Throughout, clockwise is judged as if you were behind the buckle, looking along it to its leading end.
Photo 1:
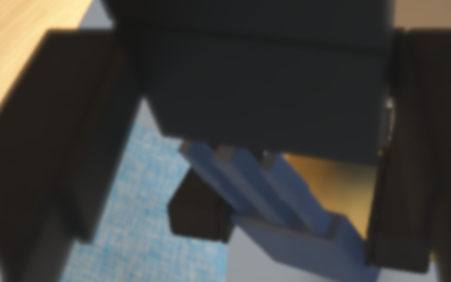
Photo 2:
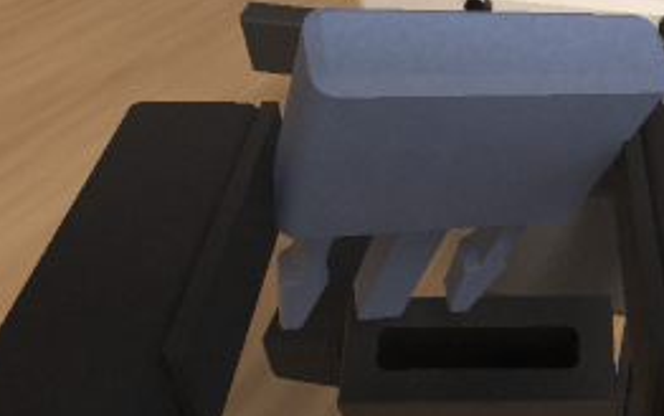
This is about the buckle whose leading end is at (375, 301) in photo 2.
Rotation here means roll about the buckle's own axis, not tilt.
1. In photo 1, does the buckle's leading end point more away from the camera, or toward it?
toward
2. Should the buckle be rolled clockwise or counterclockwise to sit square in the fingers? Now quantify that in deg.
13 deg clockwise
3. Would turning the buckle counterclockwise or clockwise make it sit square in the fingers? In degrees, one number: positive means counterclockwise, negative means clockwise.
-13
